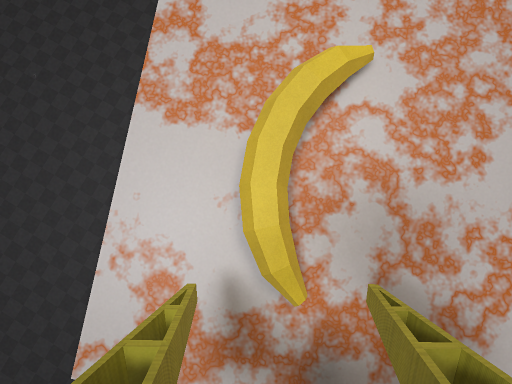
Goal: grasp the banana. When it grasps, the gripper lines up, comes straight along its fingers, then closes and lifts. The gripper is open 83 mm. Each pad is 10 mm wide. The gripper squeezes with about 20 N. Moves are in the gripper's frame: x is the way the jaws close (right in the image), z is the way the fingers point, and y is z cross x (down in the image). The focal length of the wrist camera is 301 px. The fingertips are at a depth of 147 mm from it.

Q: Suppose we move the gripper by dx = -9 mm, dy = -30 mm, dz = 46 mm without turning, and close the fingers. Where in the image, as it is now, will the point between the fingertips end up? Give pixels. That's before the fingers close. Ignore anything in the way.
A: [263, 202]

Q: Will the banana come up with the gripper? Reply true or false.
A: true

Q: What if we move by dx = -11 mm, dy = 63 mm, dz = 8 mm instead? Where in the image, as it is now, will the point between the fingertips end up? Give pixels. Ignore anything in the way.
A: [258, 376]

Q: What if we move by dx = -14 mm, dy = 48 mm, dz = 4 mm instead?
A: [253, 361]

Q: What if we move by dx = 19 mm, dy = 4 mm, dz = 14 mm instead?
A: [314, 282]

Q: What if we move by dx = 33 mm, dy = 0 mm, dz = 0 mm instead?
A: [349, 292]

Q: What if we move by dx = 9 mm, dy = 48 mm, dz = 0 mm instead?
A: [297, 368]
